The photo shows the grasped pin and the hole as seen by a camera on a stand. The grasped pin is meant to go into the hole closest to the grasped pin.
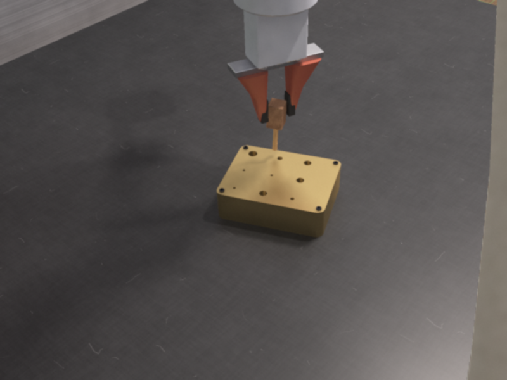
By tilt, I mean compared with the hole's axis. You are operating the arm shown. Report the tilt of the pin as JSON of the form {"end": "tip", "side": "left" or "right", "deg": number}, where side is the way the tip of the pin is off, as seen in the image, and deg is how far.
{"end": "tip", "side": "left", "deg": 2.9}
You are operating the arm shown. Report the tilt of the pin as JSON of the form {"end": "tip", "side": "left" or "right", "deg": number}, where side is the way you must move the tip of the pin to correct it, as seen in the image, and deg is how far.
{"end": "tip", "side": "right", "deg": 2.9}
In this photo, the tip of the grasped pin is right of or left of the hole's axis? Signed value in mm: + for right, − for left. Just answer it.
-5
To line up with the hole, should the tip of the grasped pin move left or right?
right
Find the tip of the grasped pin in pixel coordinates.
[274, 149]
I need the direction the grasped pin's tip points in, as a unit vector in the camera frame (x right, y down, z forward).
[-0.02, 0.75, 0.66]
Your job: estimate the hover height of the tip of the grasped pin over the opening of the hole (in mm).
7 mm
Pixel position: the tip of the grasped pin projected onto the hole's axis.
[279, 152]
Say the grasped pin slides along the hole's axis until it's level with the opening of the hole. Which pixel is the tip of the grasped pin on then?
[274, 155]
